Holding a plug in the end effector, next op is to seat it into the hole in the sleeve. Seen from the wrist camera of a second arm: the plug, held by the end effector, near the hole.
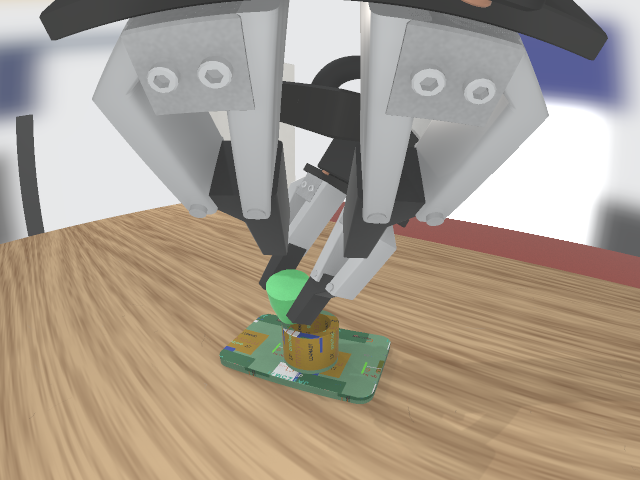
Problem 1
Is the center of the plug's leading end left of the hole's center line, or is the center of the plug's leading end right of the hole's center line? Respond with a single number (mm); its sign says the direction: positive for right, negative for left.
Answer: -12.4
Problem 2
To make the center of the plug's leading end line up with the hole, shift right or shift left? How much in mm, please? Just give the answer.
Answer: 12.4 mm right
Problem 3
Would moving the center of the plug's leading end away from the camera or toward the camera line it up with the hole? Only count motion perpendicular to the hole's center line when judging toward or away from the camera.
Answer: toward
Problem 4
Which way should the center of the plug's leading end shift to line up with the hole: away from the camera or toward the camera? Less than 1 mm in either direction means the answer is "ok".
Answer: toward
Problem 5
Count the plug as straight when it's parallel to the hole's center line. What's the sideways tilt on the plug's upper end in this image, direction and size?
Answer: Left, 3°
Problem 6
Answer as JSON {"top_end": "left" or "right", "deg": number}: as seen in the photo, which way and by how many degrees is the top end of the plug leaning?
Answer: {"top_end": "left", "deg": 3}
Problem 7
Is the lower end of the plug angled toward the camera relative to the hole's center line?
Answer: no
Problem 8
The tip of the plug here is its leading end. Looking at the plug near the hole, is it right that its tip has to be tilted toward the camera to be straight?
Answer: Yes
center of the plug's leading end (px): (292, 312)
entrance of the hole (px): (310, 322)
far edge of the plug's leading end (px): (292, 302)
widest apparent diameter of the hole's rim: 41 px
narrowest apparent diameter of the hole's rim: 21 px
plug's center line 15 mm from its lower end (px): (290, 298)
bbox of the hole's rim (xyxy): [289, 312, 331, 333]
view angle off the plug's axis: 42 degrees
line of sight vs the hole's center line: 59 degrees
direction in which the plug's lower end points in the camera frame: [0.04, 0.81, 0.58]
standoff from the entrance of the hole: 4.0 mm
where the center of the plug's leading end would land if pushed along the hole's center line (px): (292, 317)
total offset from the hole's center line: 14.3 mm
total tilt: 19 degrees
